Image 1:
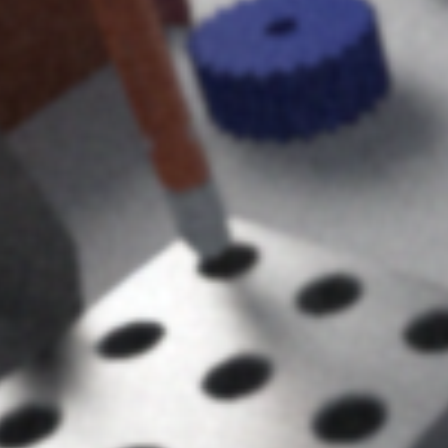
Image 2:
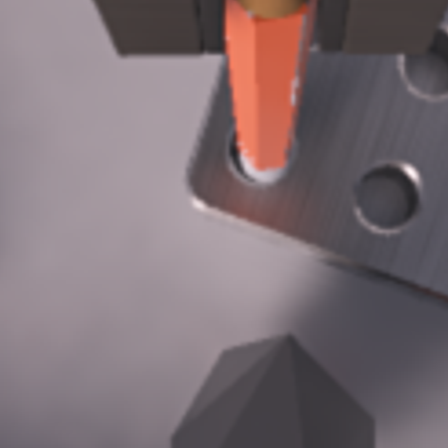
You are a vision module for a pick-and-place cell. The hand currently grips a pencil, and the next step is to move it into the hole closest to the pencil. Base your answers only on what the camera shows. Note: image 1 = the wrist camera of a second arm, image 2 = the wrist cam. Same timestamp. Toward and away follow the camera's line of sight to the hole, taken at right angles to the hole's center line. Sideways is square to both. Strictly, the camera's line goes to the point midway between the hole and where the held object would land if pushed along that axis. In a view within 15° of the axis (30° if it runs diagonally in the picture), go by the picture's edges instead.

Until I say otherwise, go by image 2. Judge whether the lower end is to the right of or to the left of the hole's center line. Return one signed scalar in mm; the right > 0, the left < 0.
0.9
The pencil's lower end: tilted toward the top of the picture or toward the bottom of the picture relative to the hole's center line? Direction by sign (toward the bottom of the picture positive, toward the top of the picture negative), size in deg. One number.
0
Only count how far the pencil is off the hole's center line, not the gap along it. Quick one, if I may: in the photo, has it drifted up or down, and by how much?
Down, 1.6 mm
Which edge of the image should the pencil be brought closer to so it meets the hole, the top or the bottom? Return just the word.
top
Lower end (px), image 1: (210, 244)
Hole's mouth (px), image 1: (227, 261)
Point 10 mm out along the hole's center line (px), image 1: (211, 216)
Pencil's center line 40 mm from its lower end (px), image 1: (138, 46)
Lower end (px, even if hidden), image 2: (266, 155)
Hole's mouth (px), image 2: (261, 149)
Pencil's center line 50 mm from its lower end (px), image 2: (267, 111)
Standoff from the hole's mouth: 4.5 mm
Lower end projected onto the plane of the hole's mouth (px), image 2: (266, 158)
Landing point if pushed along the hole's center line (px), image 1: (217, 263)
